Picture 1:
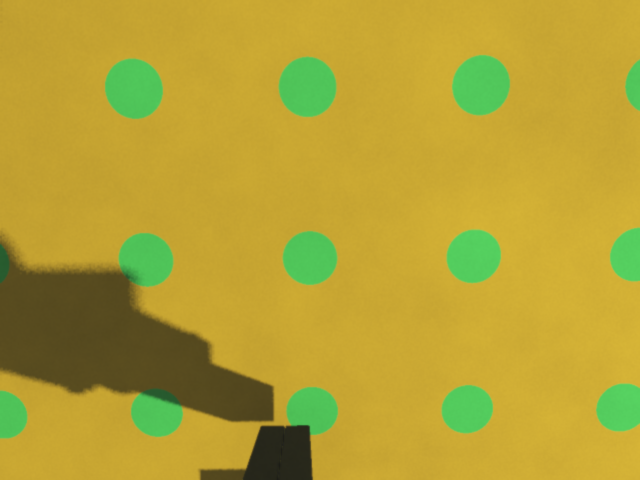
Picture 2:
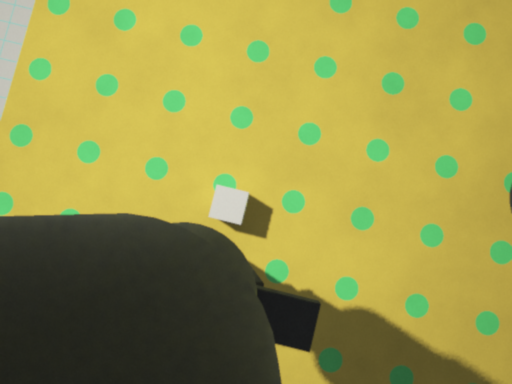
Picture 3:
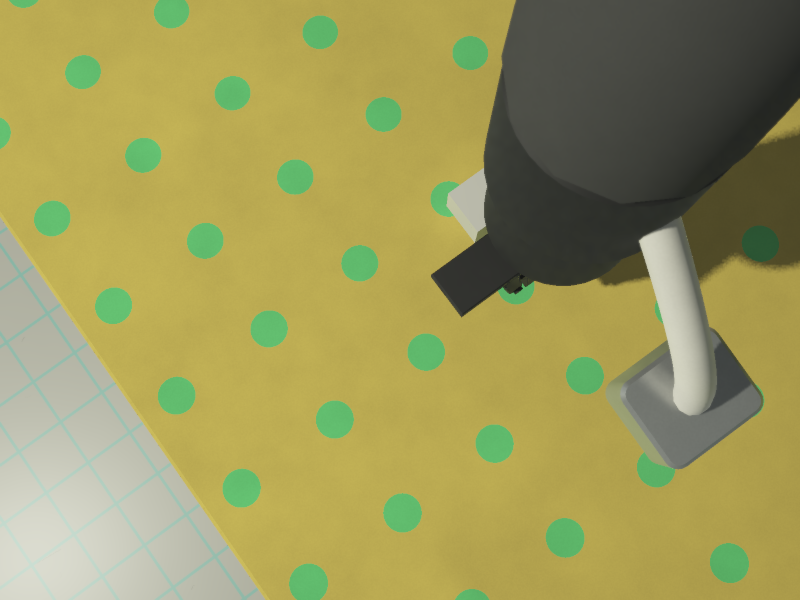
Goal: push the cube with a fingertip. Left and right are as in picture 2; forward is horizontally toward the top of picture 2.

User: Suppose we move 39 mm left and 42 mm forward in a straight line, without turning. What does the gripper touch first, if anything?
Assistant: Nothing
